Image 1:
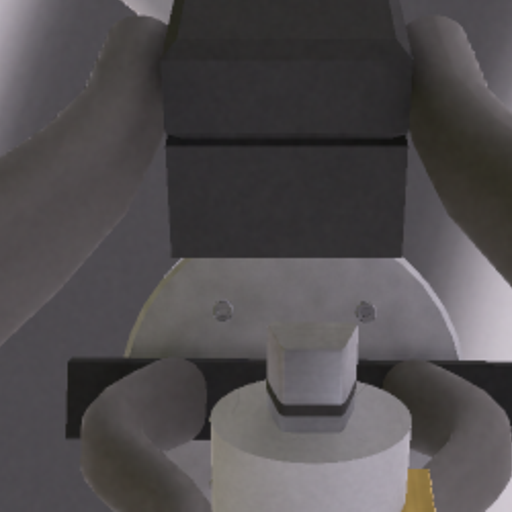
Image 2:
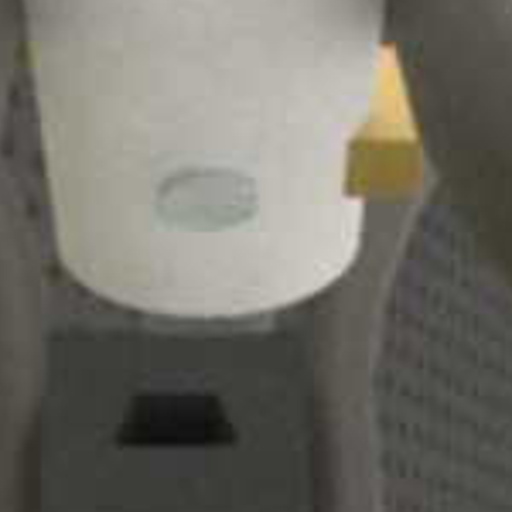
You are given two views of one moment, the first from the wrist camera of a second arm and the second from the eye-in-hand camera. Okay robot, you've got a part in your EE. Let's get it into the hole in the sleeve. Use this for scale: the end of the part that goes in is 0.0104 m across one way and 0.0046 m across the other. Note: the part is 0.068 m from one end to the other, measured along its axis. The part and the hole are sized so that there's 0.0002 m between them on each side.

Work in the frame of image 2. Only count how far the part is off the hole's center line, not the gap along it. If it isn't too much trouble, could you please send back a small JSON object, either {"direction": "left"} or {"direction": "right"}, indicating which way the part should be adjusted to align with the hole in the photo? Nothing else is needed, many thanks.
{"direction": "left"}
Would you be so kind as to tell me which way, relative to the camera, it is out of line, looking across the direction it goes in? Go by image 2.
Away from the camera
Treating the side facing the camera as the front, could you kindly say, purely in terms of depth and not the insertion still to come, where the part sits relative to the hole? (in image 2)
Behind it
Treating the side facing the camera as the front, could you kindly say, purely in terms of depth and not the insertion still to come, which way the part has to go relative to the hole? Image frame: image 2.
Toward the front
